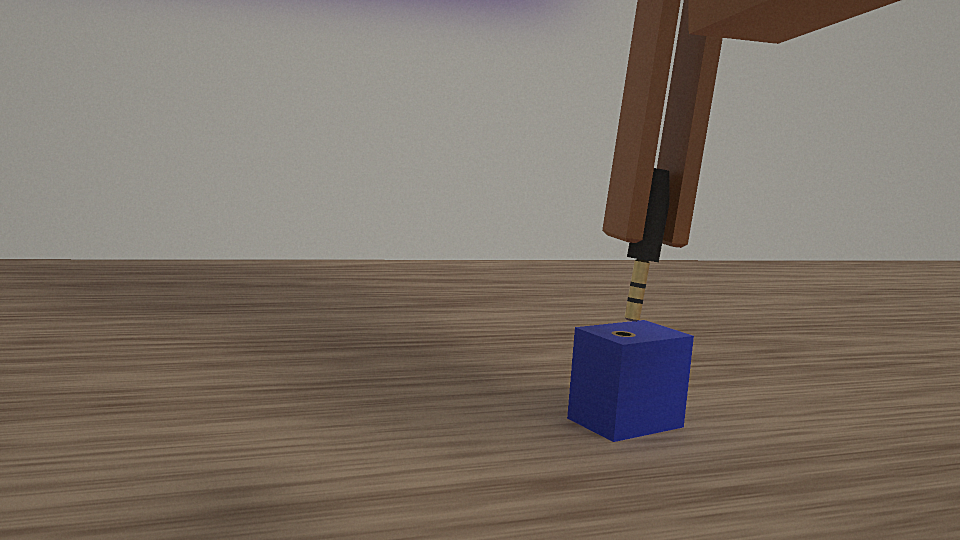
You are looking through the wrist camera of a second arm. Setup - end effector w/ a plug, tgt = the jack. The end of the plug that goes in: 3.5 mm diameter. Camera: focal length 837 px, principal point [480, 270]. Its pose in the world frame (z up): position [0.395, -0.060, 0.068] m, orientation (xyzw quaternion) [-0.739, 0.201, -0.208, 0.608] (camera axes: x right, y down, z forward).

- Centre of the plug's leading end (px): [631, 320]
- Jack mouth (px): [623, 334]
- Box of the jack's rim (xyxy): [615, 332, 631, 336]
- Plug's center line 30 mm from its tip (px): [655, 189]
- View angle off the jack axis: 76°
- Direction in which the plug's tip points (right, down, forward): [-0.17, 0.98, 0.06]
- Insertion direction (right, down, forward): [-0.06, 0.98, 0.17]
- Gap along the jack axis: 4.0 mm
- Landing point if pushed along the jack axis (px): [629, 337]

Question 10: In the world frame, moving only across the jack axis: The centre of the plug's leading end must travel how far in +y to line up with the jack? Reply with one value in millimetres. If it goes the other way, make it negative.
+3.0

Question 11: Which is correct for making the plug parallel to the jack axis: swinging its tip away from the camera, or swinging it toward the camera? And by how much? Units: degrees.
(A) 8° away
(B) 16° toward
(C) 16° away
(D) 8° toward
A

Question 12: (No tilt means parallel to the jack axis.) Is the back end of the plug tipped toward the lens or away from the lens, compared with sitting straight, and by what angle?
Away from the lens, 8°

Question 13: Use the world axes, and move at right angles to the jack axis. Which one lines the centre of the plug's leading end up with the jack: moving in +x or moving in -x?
+x

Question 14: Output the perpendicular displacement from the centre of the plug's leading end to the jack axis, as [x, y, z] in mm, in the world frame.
[0.8, 3.0, 0.0]

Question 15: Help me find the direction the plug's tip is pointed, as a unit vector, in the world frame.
[-0.15, -0.04, -0.99]
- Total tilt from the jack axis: 9°
